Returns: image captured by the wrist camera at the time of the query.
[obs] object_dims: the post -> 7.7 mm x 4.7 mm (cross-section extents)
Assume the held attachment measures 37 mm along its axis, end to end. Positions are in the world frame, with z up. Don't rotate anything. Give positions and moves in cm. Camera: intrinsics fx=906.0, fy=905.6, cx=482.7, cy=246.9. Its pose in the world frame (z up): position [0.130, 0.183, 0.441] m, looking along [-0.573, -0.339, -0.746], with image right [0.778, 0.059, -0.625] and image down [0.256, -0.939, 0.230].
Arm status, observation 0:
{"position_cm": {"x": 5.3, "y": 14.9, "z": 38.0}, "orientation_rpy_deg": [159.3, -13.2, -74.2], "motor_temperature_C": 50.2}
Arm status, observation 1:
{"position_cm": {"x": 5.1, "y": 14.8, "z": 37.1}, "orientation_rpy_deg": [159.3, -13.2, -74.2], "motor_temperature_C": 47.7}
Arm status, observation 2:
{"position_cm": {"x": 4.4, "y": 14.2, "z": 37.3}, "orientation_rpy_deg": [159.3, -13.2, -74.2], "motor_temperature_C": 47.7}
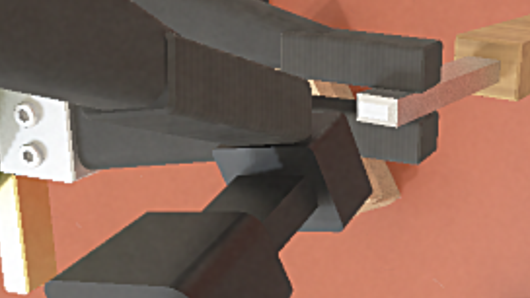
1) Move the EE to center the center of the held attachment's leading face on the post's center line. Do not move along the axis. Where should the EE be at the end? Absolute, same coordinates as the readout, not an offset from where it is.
{"x": 3.7, "y": 14.1, "z": 37.5}
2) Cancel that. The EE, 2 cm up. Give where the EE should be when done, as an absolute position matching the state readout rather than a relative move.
{"x": 4.4, "y": 14.2, "z": 39.3}
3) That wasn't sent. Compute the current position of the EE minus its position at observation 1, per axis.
{"x": -0.7, "y": -0.6, "z": 0.2}
